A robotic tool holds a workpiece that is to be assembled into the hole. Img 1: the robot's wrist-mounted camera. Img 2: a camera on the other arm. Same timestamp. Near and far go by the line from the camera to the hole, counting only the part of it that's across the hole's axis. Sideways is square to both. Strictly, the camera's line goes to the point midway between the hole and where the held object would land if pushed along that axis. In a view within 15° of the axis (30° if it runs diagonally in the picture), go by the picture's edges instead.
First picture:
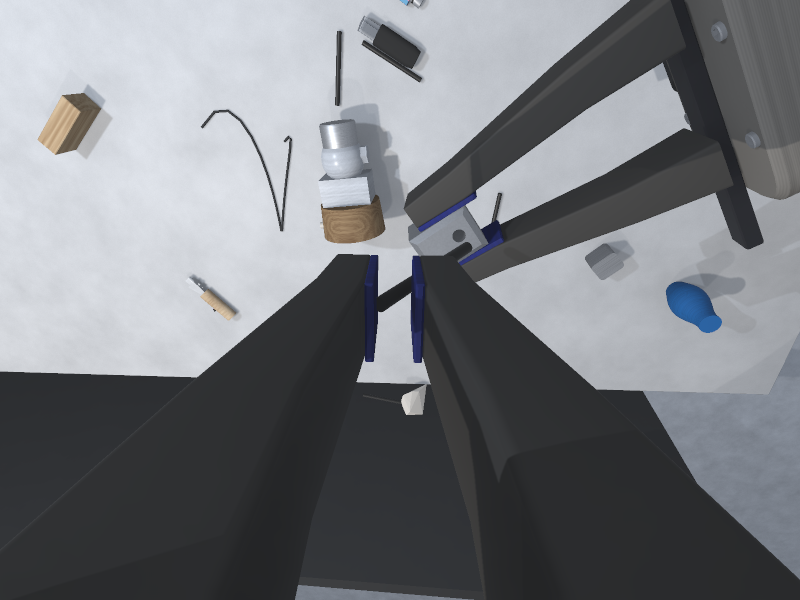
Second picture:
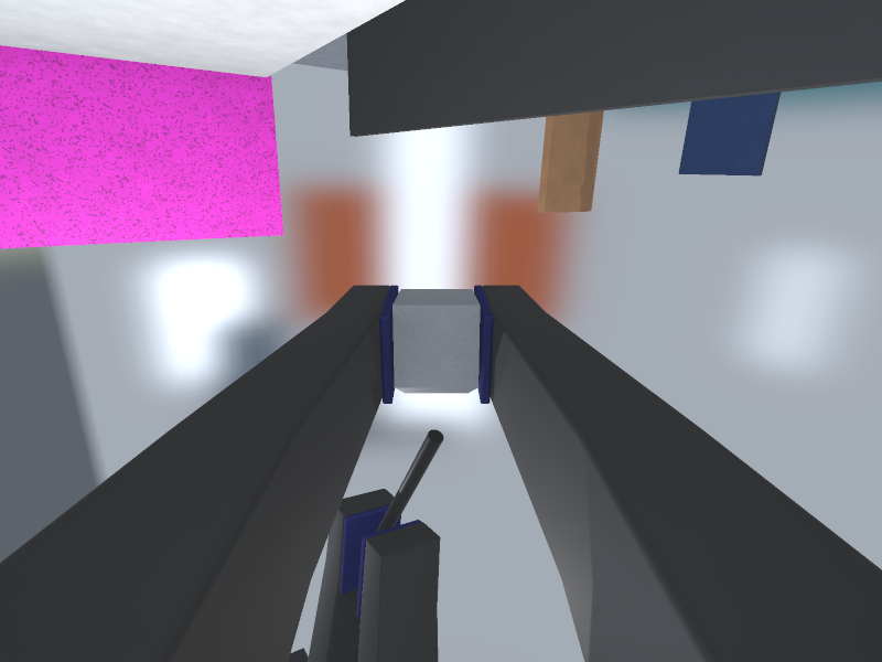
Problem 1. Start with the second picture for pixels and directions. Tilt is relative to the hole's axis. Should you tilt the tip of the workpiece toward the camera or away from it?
away
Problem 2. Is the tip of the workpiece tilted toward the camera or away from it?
toward
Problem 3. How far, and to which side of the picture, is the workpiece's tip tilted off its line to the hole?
19° to the right
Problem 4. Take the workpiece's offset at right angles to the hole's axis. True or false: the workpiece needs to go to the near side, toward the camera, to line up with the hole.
False
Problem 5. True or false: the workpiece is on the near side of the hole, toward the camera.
True
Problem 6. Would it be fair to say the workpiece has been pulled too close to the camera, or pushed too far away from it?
pulled
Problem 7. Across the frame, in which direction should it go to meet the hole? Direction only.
left
